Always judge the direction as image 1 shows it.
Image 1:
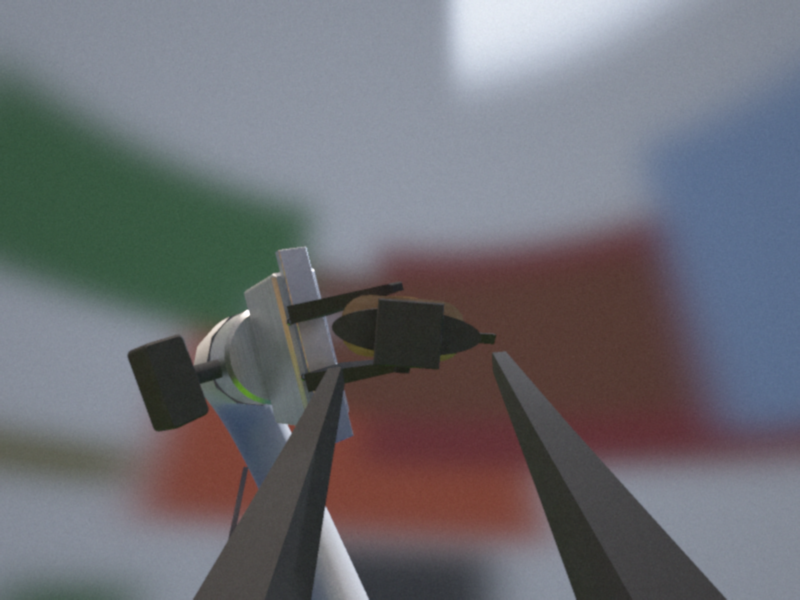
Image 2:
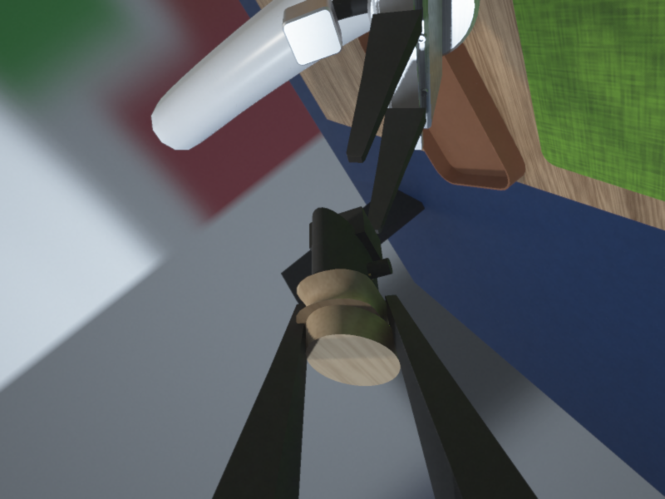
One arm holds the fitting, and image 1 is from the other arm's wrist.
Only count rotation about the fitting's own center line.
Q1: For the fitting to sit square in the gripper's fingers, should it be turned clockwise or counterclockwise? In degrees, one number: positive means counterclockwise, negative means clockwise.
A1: 19
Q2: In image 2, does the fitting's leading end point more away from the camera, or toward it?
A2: away
